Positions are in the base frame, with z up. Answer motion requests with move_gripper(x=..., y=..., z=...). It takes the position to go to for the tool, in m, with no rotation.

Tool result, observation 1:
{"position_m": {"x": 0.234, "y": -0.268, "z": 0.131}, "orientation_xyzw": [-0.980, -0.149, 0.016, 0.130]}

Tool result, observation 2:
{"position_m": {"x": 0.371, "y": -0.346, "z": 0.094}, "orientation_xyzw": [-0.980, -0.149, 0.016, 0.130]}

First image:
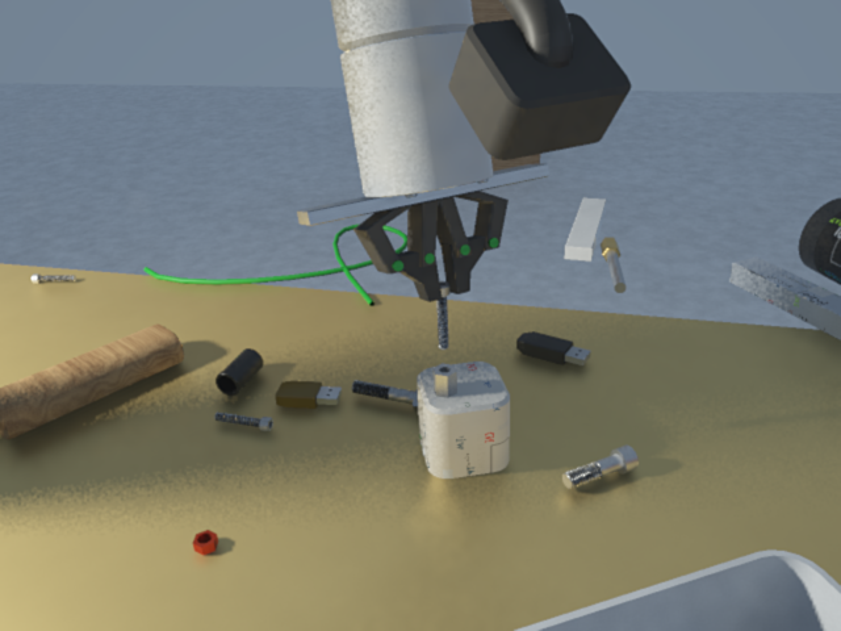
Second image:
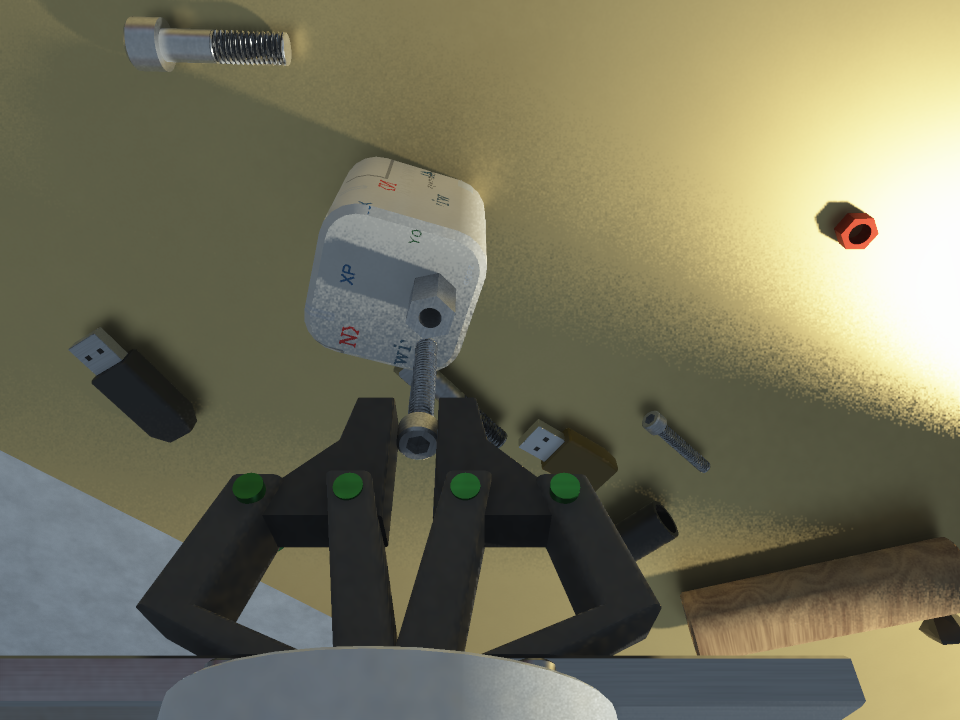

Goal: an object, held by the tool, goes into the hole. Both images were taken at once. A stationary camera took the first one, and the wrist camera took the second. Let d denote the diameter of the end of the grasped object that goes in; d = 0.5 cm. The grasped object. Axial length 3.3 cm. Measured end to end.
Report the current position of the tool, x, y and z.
{"x": 0.371, "y": -0.346, "z": 0.094}
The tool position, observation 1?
{"x": 0.234, "y": -0.268, "z": 0.131}
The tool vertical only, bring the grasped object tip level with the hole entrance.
move_gripper(x=0.371, y=-0.346, z=0.081)
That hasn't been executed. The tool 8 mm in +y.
move_gripper(x=0.371, y=-0.338, z=0.094)
